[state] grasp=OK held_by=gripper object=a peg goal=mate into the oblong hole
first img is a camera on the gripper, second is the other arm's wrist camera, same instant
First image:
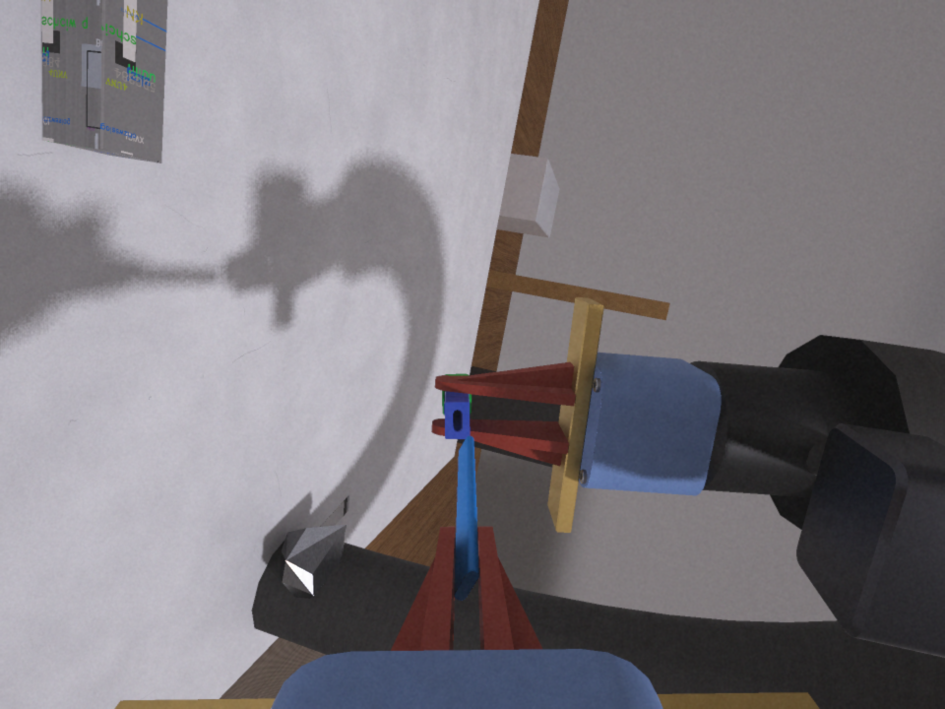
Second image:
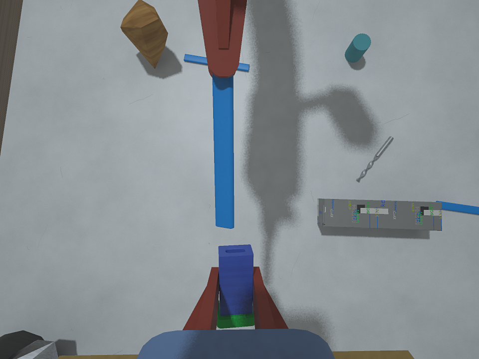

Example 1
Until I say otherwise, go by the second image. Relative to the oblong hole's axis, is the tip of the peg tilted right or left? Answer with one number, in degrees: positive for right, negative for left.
0
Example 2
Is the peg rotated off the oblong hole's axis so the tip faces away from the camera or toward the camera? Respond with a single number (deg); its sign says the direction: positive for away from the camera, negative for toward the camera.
-1
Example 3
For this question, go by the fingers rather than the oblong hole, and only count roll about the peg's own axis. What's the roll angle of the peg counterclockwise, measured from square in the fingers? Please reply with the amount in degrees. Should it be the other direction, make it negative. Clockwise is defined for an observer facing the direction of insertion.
-29
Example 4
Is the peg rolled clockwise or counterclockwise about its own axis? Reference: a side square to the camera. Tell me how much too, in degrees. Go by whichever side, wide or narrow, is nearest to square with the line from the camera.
Clockwise, 26°
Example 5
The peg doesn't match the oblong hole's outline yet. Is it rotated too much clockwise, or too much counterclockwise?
It's rotated too much clockwise.
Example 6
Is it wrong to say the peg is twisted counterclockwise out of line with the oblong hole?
Yes
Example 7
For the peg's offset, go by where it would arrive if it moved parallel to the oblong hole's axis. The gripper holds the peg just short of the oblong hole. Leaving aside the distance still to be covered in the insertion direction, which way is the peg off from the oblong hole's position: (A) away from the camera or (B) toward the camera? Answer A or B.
B
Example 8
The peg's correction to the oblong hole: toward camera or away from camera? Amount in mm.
Away from camera, 3.1 mm.
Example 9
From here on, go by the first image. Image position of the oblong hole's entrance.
[457, 420]
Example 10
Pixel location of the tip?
[466, 445]
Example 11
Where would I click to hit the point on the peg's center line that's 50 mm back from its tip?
[466, 531]
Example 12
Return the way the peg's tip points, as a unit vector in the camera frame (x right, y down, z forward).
[-0.01, -0.23, 0.97]
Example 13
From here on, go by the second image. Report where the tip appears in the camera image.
[224, 226]
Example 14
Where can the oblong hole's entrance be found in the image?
[235, 250]
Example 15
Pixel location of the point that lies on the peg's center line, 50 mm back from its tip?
[222, 87]
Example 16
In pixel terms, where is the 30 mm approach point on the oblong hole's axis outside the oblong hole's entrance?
[235, 177]
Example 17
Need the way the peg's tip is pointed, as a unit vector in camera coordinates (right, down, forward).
[0.00, 0.98, 0.22]
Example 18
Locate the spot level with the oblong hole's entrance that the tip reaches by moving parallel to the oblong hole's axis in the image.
[225, 254]
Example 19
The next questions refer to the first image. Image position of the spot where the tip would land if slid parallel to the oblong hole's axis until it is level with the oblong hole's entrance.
[465, 432]
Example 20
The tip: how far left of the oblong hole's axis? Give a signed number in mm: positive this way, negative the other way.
-2.7
